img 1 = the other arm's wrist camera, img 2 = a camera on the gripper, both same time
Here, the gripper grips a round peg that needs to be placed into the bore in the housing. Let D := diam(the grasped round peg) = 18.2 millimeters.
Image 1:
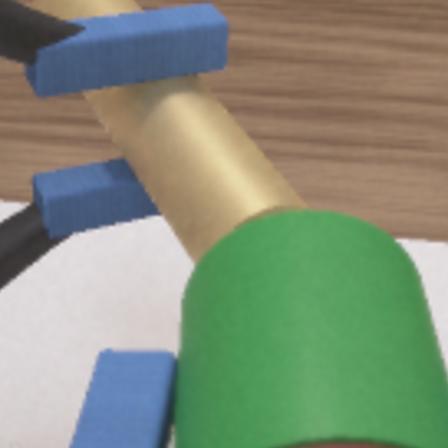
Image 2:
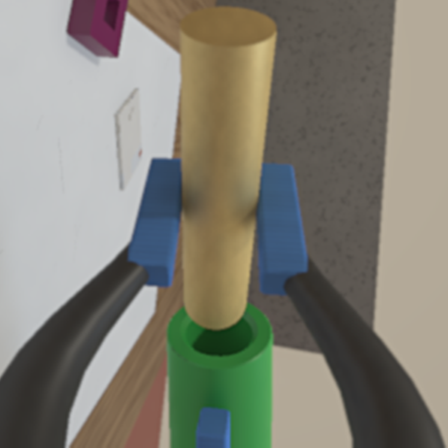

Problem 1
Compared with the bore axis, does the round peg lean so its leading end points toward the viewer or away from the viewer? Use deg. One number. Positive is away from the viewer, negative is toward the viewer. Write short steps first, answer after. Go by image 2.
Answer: If it were straight, the round peg would be seen about 57° from end-on
It's seen about 32° from end-on
Its rear end leans 57 - 32 = 25° toward the viewer, so its leading end points away from the viewer
=> 25
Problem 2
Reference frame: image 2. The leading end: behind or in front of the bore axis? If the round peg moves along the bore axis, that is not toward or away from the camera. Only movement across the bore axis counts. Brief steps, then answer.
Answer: Image 2: leading end at (214, 297), bore at (219, 327)
Image 1: leading end at (267, 258), bore at (303, 310)
Let g be the gap along the axis, d the offset away from image 2's camera, and s the offset to the right in image 2
s ≈ -1.1 mm
In image 2 it looks 7.6 mm out along the axis: 0.81 g + 0.59 d = 7.6
In image 1 it looks -4.3 mm across the axis (right is positive): 0.98 d + 0.22 s = -4.3
Solving: g = 12.4 mm, d = -4.1 mm
=> In front
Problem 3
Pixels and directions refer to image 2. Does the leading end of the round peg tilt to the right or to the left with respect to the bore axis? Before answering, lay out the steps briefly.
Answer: Leading end at (214, 297)
50 mm back along its center line: (221, 169)
If it were straight, that would be at (212, 129)
The difference has a component of 7.7 px to the right
At about 3.93 px/mm, that's 7.7 / 3.93 = 2.0 mm
Its rear end leans asin(2.0 / 50) = 2° that way, so its leading end points to the left
=> Left
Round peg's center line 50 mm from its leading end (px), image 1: (141, 89)
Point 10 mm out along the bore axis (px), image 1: (298, 264)
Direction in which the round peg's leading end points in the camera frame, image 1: [0.48, 0.55, -0.68]
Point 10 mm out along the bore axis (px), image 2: (218, 296)
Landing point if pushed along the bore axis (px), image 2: (215, 337)
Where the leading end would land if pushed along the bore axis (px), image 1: (270, 314)
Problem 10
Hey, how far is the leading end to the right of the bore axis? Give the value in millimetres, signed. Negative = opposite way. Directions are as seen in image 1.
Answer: -4.3
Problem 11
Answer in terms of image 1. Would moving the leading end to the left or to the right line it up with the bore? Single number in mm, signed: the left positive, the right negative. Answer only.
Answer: -4.3
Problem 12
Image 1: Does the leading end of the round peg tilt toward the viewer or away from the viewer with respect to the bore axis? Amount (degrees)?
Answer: Away, 8°
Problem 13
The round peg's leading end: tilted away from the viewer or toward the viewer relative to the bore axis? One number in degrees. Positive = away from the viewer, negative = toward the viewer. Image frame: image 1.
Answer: 8
